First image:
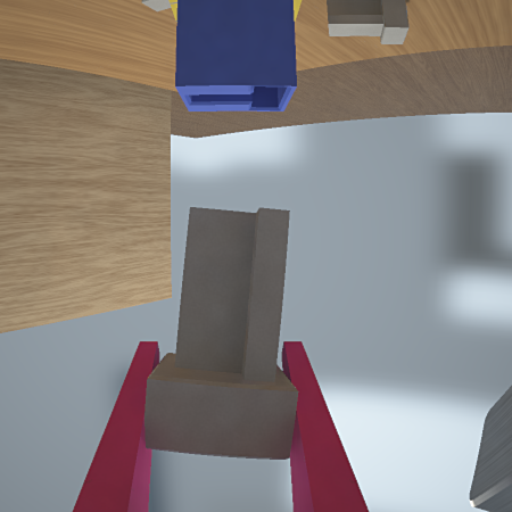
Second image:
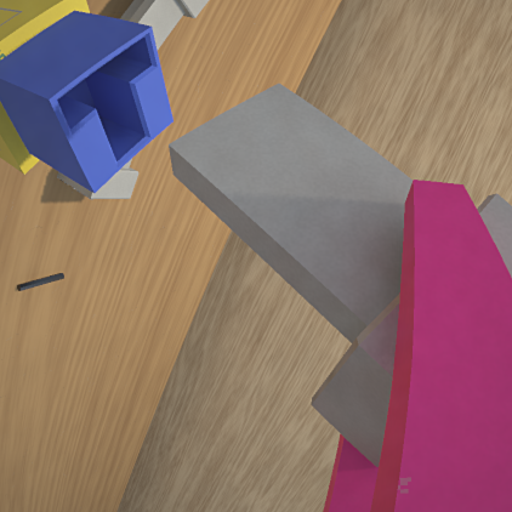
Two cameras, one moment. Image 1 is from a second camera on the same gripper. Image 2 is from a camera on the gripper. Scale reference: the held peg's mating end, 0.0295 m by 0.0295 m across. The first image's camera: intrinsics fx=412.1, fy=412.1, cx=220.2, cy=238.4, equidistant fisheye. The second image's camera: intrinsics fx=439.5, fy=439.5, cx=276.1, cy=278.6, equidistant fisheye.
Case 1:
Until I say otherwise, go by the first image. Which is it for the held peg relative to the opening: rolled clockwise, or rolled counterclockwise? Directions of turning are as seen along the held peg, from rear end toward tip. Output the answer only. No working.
Clockwise

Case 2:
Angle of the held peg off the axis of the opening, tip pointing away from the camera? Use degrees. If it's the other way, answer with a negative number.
12

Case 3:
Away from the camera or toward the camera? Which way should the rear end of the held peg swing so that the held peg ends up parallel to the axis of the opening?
Away

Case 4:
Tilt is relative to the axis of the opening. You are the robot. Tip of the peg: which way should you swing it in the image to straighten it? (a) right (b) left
b

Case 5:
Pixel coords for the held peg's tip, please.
(236, 214)

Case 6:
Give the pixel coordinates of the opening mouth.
(236, 99)

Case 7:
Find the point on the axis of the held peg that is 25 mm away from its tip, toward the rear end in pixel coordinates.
(229, 292)

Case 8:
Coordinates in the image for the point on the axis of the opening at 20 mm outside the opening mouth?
(236, 160)

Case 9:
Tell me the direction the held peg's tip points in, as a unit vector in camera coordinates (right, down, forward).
[0.09, -0.99, 0.12]

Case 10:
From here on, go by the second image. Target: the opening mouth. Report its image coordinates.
(120, 111)

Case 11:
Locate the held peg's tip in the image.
(227, 158)

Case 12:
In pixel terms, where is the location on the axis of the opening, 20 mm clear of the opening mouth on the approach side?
(172, 133)

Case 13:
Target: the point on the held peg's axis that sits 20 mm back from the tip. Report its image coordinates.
(289, 211)

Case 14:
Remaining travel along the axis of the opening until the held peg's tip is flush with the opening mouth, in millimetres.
37.5 mm

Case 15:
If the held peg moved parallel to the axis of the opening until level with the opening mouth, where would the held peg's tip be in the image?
(119, 111)

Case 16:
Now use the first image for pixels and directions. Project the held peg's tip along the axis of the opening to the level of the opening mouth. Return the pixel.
(236, 99)
